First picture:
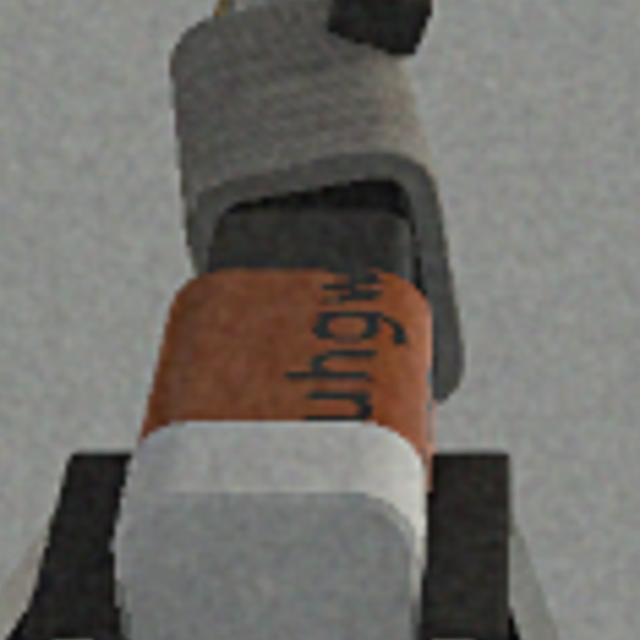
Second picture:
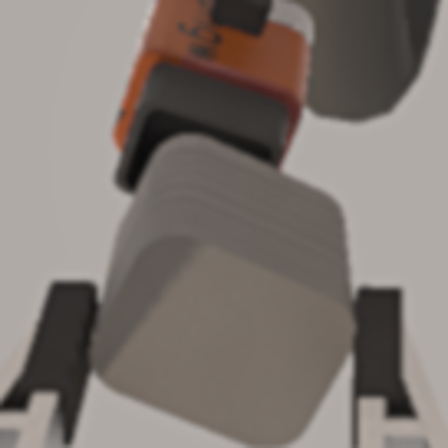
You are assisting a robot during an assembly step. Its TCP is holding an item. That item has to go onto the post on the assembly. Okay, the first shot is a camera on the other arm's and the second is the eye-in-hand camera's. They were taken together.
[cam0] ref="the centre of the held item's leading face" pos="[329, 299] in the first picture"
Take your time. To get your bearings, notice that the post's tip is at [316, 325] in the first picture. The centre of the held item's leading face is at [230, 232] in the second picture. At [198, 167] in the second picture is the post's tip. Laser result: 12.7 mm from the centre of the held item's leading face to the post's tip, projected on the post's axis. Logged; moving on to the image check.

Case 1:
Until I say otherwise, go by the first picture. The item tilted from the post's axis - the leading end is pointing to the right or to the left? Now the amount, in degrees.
Right, 9 degrees
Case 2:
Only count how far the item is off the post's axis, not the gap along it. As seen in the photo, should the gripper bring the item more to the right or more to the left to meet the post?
It should bring it more to the left.
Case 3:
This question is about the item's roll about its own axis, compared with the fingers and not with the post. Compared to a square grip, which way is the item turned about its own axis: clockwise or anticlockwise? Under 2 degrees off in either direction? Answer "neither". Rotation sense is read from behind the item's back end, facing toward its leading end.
Clockwise
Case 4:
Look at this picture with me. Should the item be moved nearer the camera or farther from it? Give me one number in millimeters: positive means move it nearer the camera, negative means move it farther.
+5.5 mm
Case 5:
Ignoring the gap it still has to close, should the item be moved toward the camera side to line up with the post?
Yes
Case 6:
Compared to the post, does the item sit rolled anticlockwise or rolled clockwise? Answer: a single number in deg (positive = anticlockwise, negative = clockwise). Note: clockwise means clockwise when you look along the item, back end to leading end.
-7
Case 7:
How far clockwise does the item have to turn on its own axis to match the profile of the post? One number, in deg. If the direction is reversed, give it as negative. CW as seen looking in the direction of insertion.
-7
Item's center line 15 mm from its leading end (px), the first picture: [313, 209]
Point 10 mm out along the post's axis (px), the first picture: [325, 257]
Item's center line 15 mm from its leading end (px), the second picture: [227, 286]
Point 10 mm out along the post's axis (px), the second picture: [190, 207]
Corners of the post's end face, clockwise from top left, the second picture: [141, 96], [289, 145], [252, 234], [109, 188]
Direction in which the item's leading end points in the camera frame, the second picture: [-0.06, -0.37, 0.93]
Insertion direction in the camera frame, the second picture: [0.01, -0.50, 0.86]
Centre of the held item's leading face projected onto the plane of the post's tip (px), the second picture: [239, 179]
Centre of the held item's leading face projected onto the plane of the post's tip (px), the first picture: [317, 387]
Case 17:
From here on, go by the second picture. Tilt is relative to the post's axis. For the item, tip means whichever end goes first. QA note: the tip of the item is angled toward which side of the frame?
Left
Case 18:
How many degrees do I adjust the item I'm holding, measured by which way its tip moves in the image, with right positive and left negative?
2°
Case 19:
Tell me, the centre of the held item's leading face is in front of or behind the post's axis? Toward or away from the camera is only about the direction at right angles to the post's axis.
Behind
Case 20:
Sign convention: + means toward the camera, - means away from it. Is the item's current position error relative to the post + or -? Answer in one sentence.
The error is -.
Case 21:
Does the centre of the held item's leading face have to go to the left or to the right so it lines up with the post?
Left
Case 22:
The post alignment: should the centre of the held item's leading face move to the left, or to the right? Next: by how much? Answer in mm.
Left, 5.5 mm
